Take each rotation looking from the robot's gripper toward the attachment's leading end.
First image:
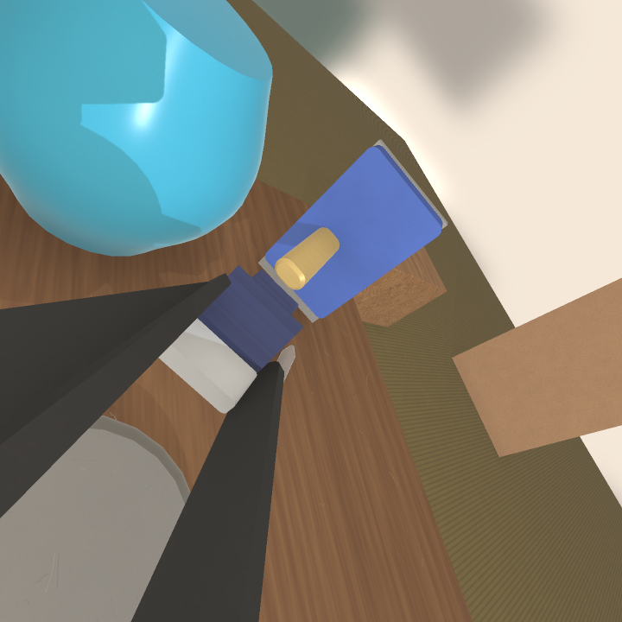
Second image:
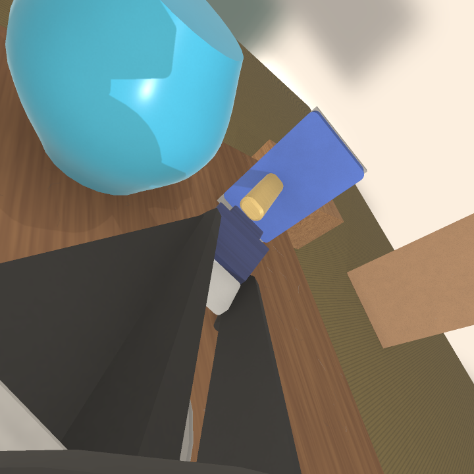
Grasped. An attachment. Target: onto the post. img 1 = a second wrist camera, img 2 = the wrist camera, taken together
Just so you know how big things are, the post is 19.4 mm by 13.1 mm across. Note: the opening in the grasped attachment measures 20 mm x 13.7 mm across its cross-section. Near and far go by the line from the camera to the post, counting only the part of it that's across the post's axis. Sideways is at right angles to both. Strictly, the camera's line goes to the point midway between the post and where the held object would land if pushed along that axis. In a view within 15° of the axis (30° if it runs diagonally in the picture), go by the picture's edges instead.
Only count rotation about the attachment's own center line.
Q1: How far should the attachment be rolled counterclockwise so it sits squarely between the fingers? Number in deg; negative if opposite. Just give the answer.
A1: -19

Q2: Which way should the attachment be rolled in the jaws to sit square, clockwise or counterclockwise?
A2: clockwise
